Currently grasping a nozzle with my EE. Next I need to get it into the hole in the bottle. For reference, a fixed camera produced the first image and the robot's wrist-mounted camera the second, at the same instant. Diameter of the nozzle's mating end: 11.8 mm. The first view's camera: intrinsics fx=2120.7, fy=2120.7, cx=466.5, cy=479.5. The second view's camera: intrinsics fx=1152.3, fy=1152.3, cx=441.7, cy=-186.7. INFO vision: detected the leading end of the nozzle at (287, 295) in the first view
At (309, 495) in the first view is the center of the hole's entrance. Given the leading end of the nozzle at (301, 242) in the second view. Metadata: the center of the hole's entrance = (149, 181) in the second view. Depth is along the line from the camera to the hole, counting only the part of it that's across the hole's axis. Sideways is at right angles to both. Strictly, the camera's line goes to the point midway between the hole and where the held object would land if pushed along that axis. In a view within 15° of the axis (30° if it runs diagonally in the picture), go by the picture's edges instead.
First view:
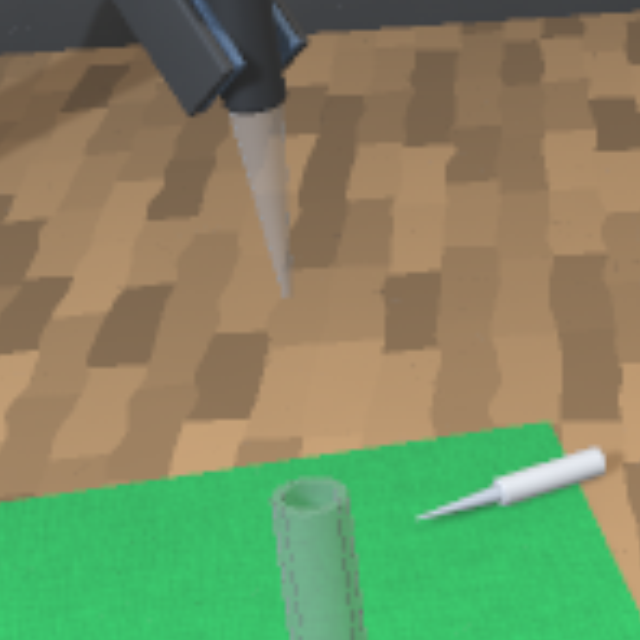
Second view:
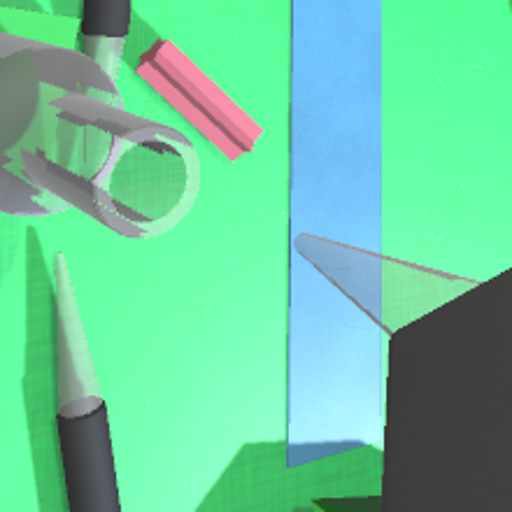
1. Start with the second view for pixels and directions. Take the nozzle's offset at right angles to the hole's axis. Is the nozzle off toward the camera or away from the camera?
away from the camera

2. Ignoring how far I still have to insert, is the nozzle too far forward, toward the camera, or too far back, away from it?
It's too far back.

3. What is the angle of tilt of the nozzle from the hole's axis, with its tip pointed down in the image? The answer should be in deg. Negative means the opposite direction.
-2

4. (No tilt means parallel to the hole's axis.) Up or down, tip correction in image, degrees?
Down 2°

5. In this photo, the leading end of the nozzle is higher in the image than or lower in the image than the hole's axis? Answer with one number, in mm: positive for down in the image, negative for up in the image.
-1.3

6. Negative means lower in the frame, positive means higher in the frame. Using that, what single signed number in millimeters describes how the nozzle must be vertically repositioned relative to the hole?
-1.3 mm
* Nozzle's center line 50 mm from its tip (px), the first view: (251, 77)
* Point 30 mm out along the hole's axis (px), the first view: (294, 379)
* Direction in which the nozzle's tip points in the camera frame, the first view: [0.11, 0.87, 0.48]
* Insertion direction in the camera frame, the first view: [0.07, 0.87, 0.48]
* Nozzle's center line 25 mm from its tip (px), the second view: (404, 299)
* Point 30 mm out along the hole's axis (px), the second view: (223, 216)
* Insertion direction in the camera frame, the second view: [-0.56, 0.10, 0.82]
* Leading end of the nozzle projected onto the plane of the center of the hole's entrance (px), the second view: (157, 176)
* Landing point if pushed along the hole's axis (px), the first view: (313, 497)
